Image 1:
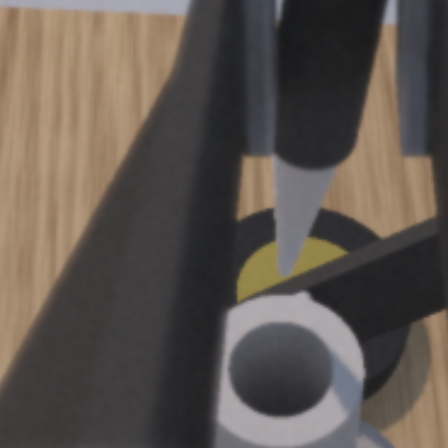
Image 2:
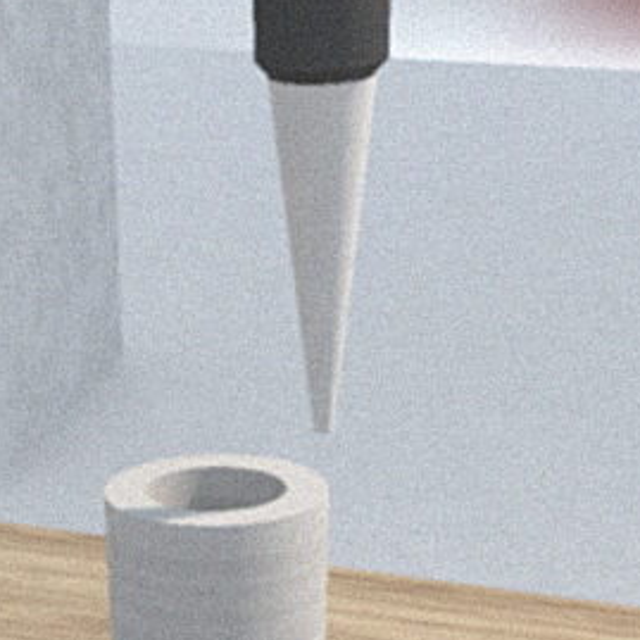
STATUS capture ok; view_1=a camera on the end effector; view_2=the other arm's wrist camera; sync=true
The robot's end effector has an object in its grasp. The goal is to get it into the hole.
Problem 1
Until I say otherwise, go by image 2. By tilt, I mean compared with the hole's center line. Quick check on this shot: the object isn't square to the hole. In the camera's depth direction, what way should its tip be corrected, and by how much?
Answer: Toward the camera, 4°
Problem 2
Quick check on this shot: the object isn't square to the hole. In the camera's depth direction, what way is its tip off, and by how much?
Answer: Away from the camera, 4°
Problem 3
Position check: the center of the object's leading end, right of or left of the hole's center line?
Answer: right
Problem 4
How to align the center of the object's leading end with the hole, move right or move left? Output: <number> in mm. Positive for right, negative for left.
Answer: -8.1
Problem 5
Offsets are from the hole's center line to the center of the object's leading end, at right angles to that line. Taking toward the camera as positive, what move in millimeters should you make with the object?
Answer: -3.0 mm
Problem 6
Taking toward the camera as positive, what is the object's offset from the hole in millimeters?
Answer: 3.0 mm
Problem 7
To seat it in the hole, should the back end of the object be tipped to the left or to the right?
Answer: right
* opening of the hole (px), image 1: (280, 368)
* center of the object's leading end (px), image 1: (284, 270)
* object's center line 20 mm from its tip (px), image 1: (304, 164)
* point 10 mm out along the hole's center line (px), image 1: (281, 321)
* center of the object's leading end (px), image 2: (323, 430)
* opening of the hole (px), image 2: (216, 488)
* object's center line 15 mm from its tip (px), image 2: (322, 223)
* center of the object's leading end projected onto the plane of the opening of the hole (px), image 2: (321, 500)
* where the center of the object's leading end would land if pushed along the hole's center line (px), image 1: (284, 295)
